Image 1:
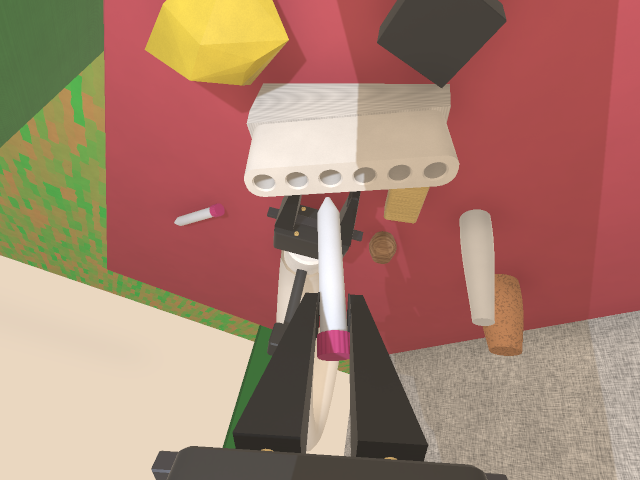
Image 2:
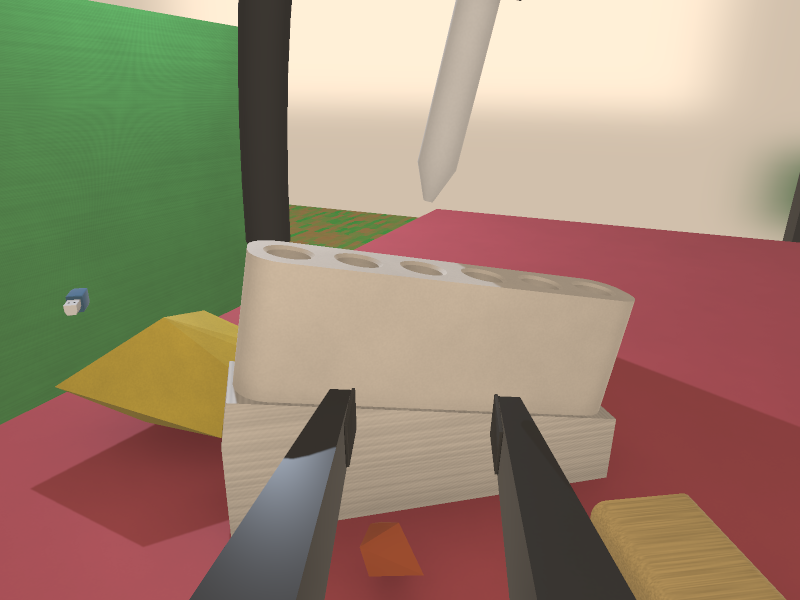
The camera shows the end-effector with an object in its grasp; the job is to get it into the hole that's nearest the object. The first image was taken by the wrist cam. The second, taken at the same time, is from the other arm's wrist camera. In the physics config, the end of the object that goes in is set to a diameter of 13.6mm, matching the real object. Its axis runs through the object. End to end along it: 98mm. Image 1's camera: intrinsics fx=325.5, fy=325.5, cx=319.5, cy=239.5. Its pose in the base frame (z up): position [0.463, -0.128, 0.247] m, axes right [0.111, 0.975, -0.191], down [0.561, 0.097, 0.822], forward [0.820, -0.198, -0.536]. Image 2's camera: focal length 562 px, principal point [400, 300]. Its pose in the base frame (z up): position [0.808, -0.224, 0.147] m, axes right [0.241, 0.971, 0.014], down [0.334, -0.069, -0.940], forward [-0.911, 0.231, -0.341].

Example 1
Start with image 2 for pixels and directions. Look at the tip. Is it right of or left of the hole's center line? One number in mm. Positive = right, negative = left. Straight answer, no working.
-3
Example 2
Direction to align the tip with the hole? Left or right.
Right
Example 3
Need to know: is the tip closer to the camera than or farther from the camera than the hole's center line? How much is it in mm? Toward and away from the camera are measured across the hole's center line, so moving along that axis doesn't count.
5 mm farther
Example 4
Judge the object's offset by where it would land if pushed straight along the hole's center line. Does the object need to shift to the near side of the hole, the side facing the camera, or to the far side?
near
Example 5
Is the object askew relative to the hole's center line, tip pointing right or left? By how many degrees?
3° left
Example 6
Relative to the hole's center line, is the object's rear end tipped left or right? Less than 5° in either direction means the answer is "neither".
neither
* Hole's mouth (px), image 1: [330, 178]
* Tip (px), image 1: [327, 198]
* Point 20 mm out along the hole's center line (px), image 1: [330, 200]
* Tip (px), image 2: [428, 200]
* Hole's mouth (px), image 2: [423, 267]
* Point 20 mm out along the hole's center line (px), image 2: [434, 212]
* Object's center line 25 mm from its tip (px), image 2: [446, 128]
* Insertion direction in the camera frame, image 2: [-0.18, 0.94, 0.30]
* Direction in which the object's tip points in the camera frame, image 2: [-0.23, 0.92, 0.31]
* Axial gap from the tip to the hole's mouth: 23 mm
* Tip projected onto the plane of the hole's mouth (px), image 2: [415, 263]
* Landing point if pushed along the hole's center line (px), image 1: [327, 173]
